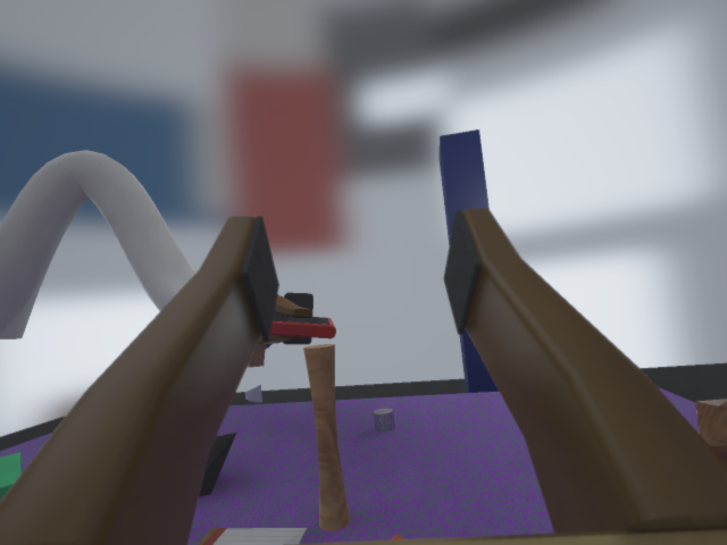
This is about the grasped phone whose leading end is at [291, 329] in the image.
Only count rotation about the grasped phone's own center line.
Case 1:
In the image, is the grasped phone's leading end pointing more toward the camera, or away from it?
toward
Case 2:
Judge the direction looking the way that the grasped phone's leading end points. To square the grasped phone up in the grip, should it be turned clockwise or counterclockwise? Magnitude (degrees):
0°
